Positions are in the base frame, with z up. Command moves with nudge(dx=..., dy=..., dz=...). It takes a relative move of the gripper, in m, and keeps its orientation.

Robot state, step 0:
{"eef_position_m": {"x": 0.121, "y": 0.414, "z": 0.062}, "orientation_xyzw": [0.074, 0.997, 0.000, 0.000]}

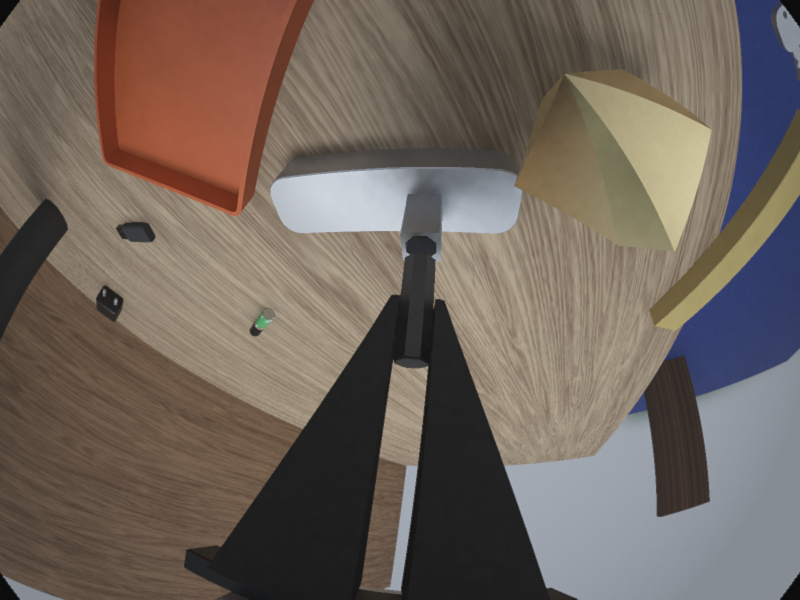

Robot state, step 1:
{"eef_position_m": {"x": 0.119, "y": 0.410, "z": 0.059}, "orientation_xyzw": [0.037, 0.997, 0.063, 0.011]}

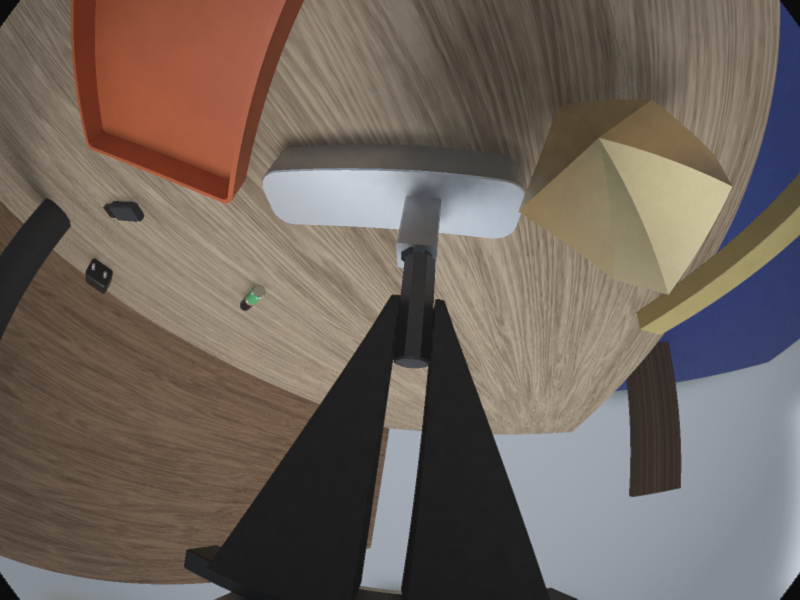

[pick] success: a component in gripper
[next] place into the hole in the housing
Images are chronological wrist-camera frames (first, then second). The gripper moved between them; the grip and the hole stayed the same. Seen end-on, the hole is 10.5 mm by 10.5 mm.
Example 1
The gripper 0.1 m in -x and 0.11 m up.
nudge(dx=-0.100, dy=0.000, dz=0.110)
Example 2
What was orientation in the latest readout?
[0.037, 0.997, 0.063, 0.011]
